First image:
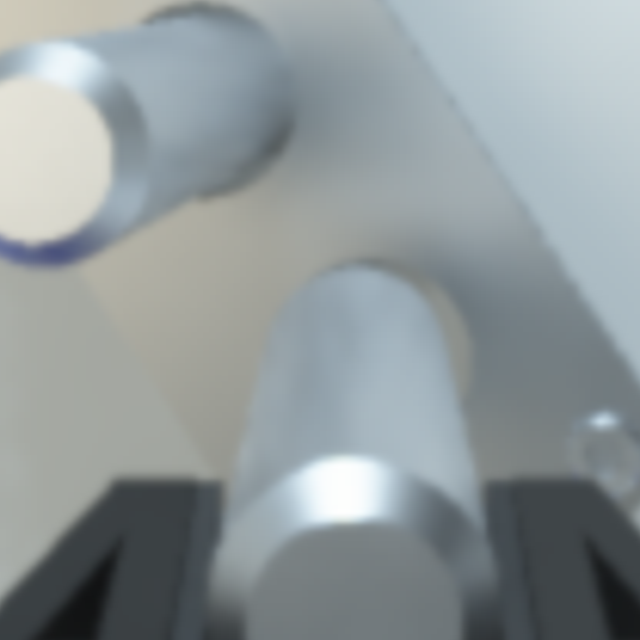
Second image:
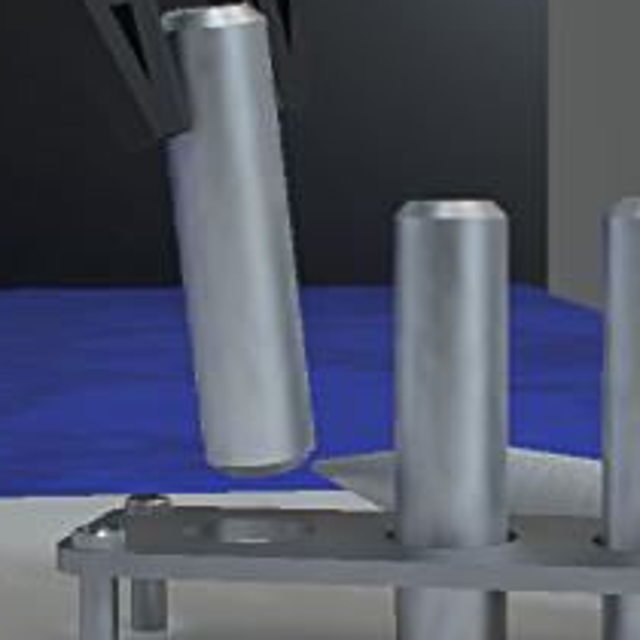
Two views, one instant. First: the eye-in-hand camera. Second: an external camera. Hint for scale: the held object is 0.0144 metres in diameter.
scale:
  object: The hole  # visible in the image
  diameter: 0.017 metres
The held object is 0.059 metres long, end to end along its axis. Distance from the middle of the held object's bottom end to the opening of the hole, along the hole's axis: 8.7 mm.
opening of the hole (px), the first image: (371, 359)
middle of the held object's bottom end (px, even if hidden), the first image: (355, 353)
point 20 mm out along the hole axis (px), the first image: (330, 420)
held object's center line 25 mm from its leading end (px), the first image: (354, 435)
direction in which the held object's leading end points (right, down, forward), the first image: [-0.02, 0.01, 1.00]
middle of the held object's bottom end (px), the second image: (262, 465)
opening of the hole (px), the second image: (249, 530)
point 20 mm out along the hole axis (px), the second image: (248, 377)
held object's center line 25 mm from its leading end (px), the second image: (239, 277)
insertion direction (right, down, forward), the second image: [0.01, 1.00, 0.05]
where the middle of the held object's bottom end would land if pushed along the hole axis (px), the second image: (262, 532)
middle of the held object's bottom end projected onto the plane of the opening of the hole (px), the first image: (371, 330)

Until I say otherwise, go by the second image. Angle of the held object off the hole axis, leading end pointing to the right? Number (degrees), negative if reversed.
6

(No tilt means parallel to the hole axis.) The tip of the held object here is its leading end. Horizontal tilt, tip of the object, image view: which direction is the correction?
Left

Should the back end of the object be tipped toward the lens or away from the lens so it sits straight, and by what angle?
Away from the lens, 7°

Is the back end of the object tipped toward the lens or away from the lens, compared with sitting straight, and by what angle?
Toward the lens, 7°

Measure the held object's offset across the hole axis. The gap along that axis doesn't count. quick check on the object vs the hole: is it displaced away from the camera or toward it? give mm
toward the camera, 1.8 mm

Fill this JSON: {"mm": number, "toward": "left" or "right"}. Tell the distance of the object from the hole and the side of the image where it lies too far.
{"mm": 1.7, "toward": "right"}

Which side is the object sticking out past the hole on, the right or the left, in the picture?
right

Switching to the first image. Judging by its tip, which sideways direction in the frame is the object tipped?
Left

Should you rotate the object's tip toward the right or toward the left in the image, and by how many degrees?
Toward the right, 9°
